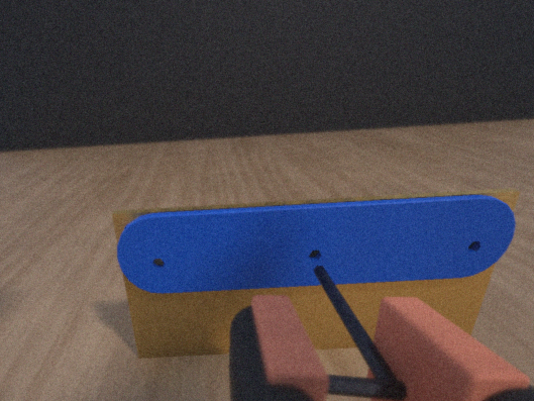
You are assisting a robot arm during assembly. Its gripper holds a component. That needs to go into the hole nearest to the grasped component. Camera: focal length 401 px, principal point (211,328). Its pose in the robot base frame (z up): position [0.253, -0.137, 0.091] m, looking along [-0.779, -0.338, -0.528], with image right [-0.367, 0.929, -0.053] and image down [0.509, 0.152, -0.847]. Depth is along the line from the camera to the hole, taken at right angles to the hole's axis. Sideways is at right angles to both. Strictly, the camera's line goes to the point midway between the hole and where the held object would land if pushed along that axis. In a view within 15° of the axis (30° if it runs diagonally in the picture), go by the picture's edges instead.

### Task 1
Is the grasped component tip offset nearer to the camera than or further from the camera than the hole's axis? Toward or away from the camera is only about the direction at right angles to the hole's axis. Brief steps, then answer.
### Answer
Tip at (318,270), hole at (315,255)
Gap along the axis ≈ 8.0 mm
Pushed straight in, it lands at (312,260)
Its miss has a component of 2.7 px further from the camera
Scale that way ≈ 2.76 px/mm
Offset = 2.7 / 2.76 = 1.0 mm
Answer: Further
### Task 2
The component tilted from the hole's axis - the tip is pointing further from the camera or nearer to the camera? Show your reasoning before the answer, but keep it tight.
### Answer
If it were straight, the component would be seen about 28° from end-on
It's seen about 24° from end-on
Its rear end leans 28 - 24 = 4° nearer to the camera, so its tip points further from the camera
Answer: Further
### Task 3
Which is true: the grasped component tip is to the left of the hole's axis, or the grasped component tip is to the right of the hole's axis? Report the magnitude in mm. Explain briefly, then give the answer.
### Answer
Tip at (318,270), hole at (315,255)
Gap along the axis ≈ 8.0 mm
Pushed straight in, it lands at (312,260)
Its miss has a component of 4.3 px to the left
Scale that way ≈ 3.22 px/mm
Offset = 4.3 / 3.22 = 1.3 mm
Answer: 1.3 mm left
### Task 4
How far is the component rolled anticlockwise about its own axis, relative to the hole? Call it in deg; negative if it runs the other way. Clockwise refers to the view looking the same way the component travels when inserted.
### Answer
-9
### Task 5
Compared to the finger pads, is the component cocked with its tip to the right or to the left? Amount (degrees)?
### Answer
0°
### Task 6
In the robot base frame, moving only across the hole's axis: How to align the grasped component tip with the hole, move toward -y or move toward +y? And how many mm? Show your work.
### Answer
Move to the right ≈ 1.3 mm, along [-0.32, 0.79, 0.52]
Move further from the camera ≈ -1.0 mm, along [-0.20, 0.49, -0.85]
y: 1.3 × 0.79 + -1.0 × 0.49 = 0.5 mm
Answer: 0.5 mm +y
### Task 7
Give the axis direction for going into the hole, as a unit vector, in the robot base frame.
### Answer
[-0.93, -0.38, 0.00]
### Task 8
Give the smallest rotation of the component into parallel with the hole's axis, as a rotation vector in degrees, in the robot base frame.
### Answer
[-1, 3, 1]
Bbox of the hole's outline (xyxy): [309, 250, 321, 260]
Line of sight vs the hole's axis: 26°
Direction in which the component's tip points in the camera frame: [0.02, -0.47, 0.88]
